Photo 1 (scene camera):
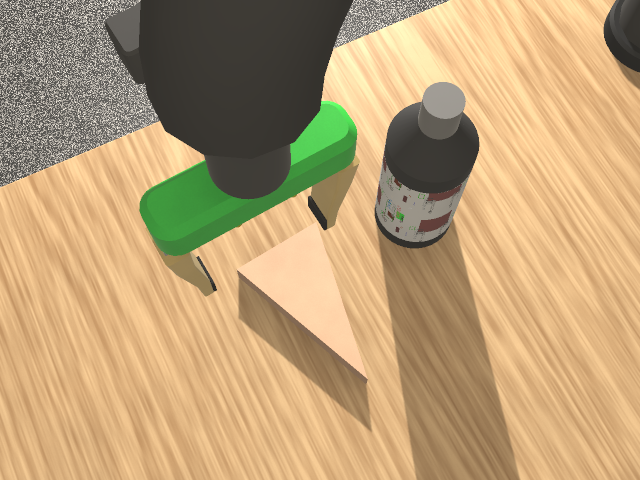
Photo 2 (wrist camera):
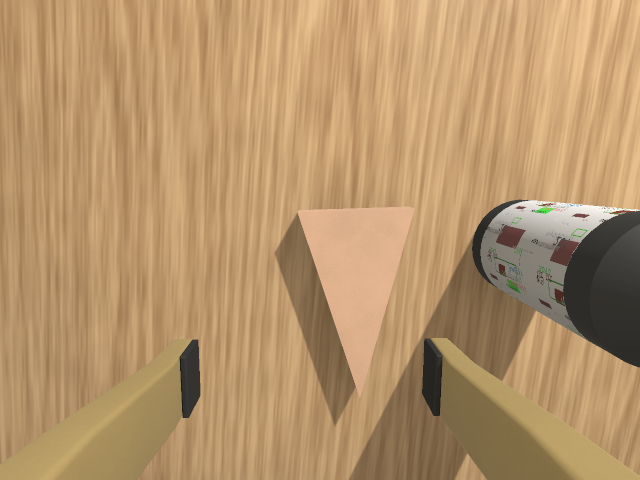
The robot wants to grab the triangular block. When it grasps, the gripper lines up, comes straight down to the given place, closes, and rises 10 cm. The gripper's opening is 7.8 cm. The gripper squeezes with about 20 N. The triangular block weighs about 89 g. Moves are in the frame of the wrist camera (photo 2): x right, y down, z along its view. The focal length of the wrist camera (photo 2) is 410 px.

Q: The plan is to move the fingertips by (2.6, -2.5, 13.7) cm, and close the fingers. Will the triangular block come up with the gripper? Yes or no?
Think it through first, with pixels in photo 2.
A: Open fingertips: (297, 268) and (411, 268)
Their height above the table: 1.3 cm
Way in: clear.
The fingers overlap it by 0.7 cm from their tips.
Width at the pads: 5.8 cm
Once gripped, the pads press on it about 15° from head-on.
Weight: about 89 g
Center of mass: (356, 272), 0.3 cm horizontally from the middle of where it's gripped
The pads can hold that.
Answer: Yes

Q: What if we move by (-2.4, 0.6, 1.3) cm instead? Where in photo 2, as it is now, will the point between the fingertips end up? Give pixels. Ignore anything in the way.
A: (251, 372)

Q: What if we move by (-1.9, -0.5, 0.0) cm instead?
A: (257, 351)

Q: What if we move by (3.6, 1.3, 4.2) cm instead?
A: (393, 367)

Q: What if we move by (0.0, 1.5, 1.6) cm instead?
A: (312, 391)

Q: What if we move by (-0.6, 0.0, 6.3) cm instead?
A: (301, 328)

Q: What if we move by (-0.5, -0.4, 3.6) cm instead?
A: (301, 331)

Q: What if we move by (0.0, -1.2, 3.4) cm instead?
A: (314, 314)

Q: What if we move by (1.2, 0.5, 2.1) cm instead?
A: (342, 362)
